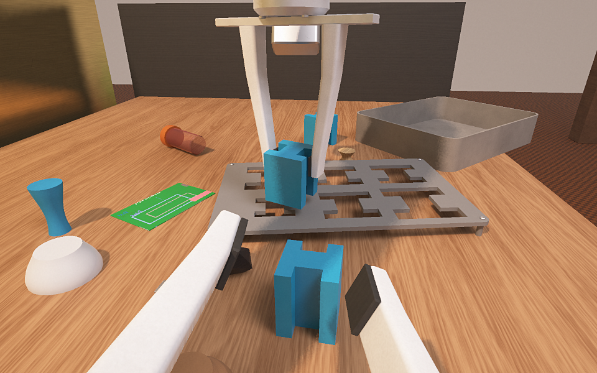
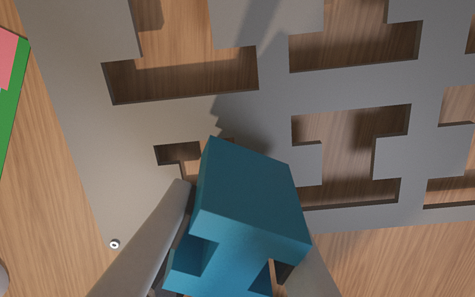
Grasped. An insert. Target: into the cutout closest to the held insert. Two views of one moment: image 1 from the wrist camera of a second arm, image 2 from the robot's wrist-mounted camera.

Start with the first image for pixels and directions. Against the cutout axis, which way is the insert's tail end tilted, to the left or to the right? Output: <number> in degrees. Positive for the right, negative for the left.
0
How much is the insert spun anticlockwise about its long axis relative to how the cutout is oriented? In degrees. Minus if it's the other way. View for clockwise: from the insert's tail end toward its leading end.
-30
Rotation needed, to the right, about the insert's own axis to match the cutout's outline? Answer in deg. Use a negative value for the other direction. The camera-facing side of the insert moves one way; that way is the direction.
+30
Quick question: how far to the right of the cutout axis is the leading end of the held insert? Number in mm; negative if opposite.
+16
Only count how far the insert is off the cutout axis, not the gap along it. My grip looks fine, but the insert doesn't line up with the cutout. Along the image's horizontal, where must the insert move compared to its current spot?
To the left of it.
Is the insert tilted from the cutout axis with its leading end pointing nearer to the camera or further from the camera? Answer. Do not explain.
Further
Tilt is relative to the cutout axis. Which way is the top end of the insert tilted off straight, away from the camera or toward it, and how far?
Toward the camera, 4 degrees
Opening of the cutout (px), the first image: [274, 206]
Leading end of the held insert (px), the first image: [291, 195]
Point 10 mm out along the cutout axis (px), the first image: [274, 196]
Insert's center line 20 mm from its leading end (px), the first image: [291, 175]
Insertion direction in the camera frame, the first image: [0.00, 0.91, 0.42]
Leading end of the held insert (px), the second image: [233, 182]
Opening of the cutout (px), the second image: [199, 176]
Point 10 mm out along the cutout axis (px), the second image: [197, 188]
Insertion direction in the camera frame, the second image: [-0.01, -0.43, 0.90]
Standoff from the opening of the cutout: 10 mm
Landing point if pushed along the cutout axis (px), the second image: [233, 171]
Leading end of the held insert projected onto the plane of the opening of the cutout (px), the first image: [291, 205]
